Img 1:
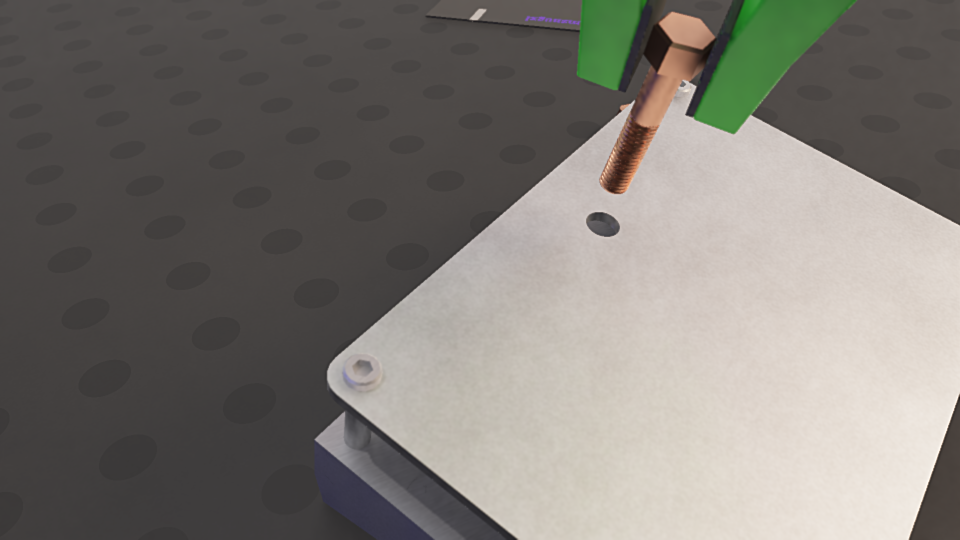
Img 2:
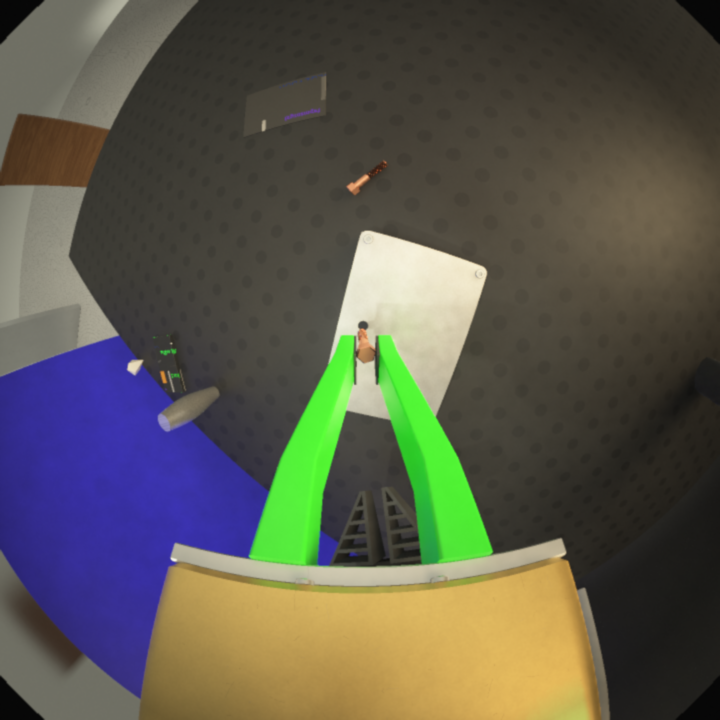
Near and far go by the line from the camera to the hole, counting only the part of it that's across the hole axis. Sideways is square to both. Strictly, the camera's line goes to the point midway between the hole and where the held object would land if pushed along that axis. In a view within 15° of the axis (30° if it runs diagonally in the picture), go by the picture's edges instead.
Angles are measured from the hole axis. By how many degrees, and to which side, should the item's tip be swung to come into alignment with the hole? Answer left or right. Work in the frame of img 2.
3 degrees, right

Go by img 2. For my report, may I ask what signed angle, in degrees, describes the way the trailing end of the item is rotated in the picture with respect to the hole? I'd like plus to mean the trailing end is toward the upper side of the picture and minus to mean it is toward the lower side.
-3°

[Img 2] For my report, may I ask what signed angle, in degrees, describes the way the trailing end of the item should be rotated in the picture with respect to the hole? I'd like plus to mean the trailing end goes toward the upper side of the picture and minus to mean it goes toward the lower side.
+3°

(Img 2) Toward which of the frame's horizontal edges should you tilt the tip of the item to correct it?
Toward the bottom edge

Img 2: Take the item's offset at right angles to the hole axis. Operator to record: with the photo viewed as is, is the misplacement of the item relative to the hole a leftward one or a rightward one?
Leftward

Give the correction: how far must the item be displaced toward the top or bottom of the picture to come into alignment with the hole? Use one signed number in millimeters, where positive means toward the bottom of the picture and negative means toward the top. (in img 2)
-1.8 mm

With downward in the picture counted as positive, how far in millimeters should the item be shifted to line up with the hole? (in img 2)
-1.8 mm
